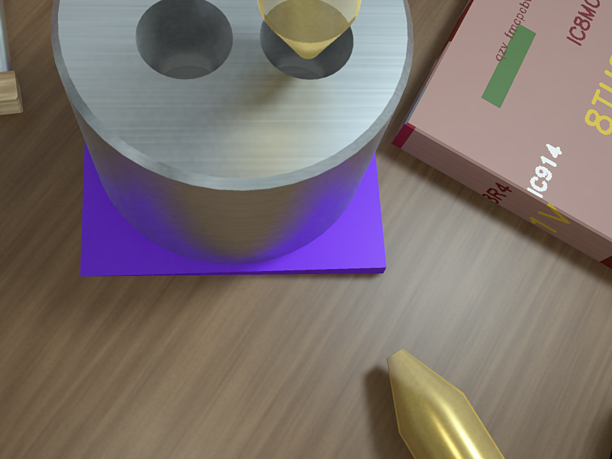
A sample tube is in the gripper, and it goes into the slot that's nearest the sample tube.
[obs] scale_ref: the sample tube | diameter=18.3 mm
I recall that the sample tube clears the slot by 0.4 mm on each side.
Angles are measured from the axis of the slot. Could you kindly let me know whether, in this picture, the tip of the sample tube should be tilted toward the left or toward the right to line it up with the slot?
The tip should be tilted toward the left.
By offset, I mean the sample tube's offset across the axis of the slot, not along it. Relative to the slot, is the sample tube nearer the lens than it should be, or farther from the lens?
Nearer
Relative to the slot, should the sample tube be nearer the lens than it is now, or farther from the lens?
Farther
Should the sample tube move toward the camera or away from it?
away
